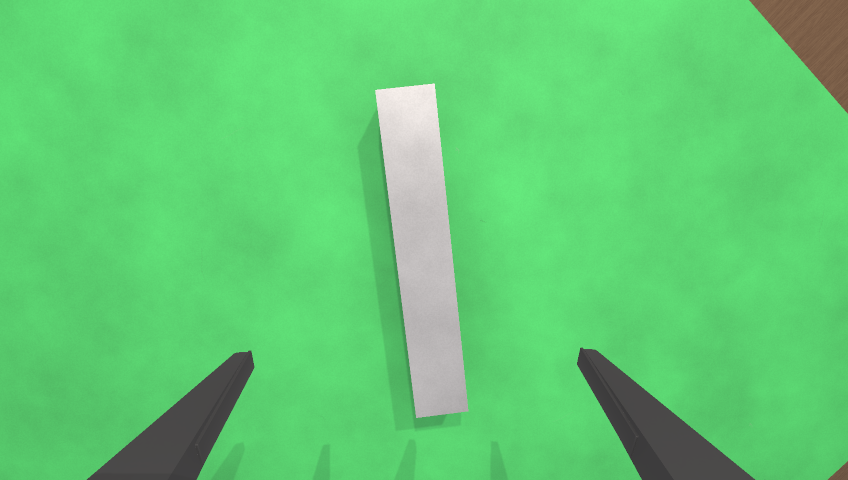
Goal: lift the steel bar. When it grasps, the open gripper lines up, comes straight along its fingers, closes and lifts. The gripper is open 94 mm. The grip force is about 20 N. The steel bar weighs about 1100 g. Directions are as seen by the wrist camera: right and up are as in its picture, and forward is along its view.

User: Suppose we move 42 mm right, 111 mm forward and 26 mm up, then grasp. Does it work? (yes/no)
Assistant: no
